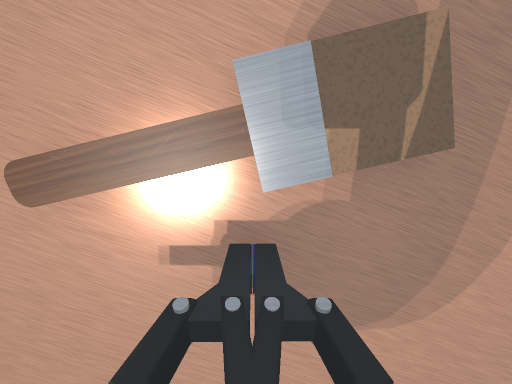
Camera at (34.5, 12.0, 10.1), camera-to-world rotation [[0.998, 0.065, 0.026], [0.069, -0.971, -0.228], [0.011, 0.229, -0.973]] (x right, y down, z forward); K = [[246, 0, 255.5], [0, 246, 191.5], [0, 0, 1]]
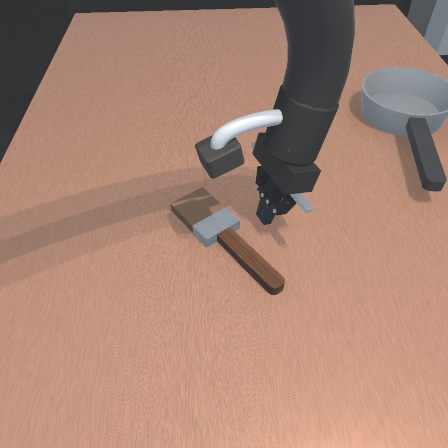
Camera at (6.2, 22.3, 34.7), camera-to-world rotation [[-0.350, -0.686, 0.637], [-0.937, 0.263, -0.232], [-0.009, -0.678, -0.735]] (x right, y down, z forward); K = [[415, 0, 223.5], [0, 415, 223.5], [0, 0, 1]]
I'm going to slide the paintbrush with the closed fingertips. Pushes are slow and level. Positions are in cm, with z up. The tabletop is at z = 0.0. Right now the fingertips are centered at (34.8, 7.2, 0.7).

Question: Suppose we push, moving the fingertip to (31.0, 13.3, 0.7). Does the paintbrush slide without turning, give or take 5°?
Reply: No.
